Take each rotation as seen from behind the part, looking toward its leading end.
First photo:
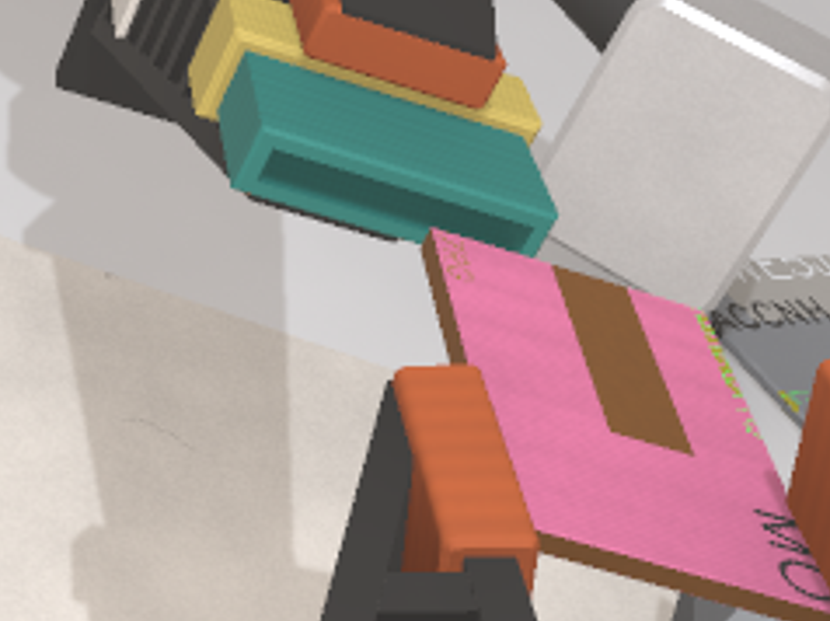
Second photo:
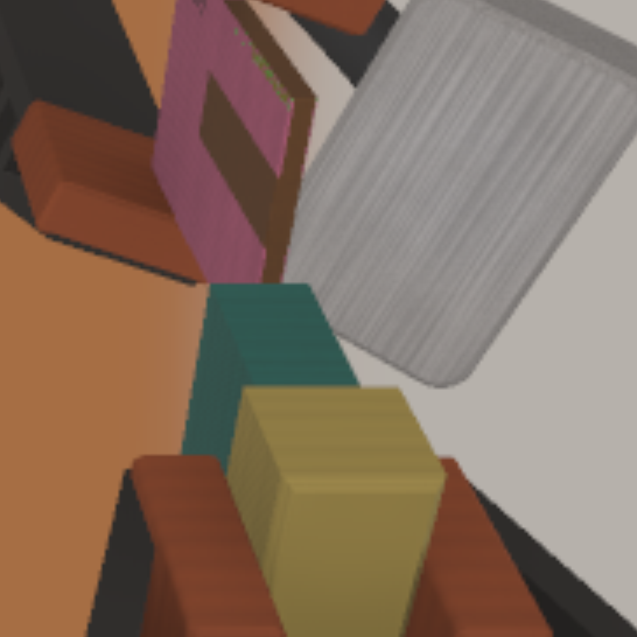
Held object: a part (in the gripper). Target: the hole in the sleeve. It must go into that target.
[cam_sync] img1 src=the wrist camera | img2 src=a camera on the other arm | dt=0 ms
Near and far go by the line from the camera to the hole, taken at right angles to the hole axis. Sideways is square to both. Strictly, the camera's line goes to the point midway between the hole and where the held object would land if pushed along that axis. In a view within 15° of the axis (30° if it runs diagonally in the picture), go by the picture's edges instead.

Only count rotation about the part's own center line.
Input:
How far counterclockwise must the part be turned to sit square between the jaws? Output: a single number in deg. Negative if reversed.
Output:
19.8
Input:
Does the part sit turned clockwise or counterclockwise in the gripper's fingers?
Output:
Clockwise
